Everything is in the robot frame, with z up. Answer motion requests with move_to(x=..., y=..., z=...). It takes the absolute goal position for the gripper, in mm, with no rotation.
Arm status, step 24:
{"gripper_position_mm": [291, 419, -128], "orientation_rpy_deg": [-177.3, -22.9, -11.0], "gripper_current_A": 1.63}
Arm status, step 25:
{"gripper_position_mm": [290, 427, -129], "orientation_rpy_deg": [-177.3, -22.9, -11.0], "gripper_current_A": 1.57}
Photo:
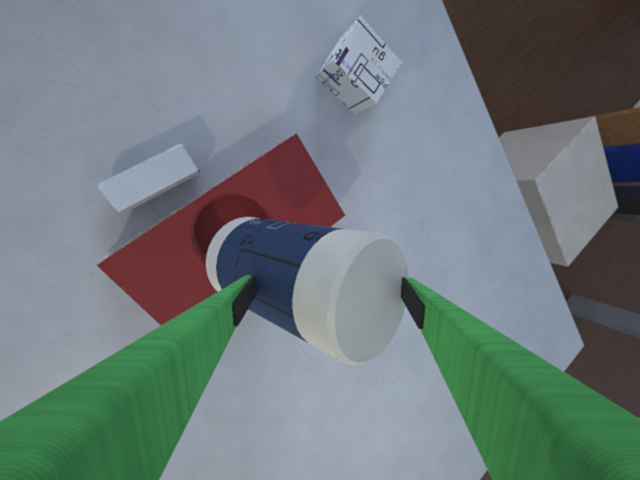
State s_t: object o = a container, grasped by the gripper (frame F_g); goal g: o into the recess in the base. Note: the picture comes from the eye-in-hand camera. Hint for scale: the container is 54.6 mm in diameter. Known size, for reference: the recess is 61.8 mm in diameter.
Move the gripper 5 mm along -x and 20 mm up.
move_to(x=285, y=427, z=-109)
